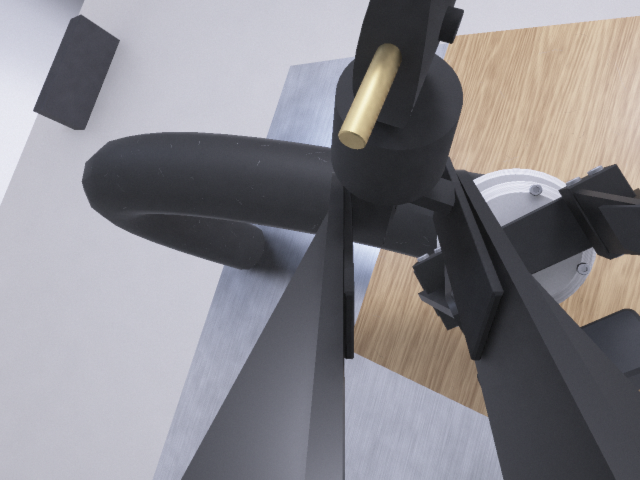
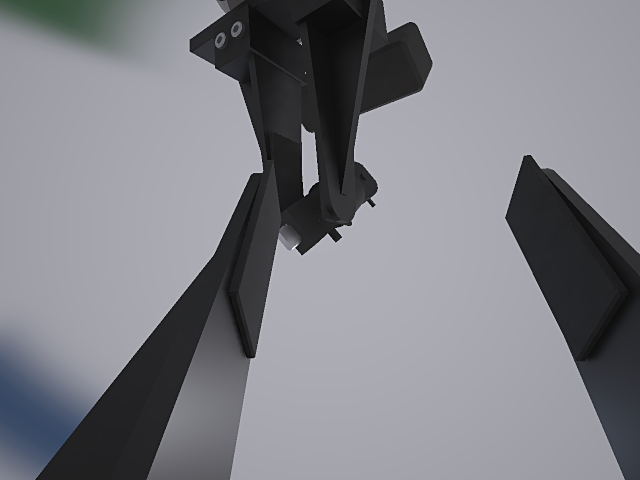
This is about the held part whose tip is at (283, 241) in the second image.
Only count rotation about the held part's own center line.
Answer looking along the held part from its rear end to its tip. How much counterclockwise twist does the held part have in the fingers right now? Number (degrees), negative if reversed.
-22
